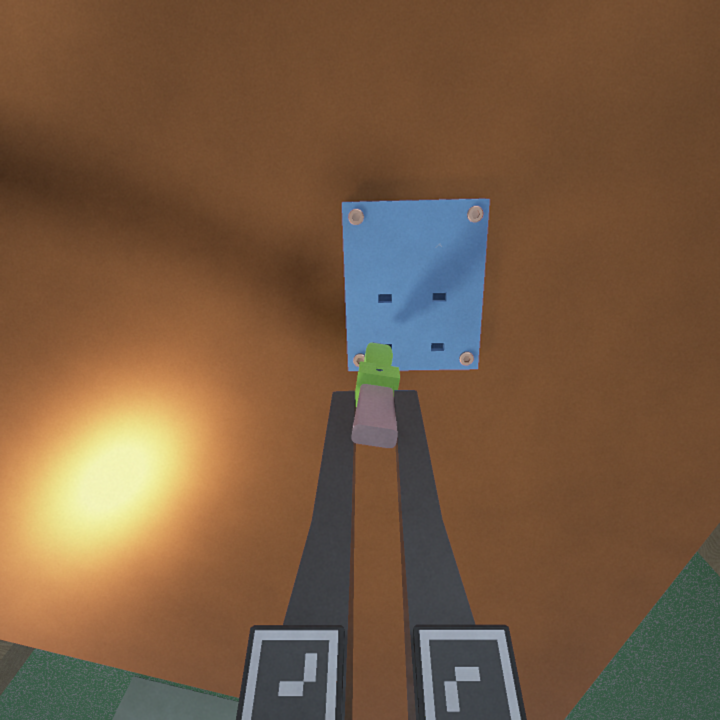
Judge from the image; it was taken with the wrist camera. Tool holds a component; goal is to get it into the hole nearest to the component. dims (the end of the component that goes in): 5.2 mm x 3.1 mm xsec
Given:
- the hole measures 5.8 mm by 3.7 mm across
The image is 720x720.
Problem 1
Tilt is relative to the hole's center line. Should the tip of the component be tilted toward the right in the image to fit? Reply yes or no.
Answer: no

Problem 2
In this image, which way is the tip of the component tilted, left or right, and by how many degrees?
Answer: Right, 2 degrees

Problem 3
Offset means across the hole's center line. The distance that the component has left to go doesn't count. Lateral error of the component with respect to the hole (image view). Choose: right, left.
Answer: Left

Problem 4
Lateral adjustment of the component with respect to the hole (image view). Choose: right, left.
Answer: Right

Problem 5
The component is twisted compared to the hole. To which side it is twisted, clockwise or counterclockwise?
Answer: Clockwise

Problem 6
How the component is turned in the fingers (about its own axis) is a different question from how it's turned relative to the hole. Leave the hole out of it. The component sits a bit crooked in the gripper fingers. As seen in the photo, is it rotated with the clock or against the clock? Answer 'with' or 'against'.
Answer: with

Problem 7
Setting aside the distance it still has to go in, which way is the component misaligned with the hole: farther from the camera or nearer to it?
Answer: Nearer
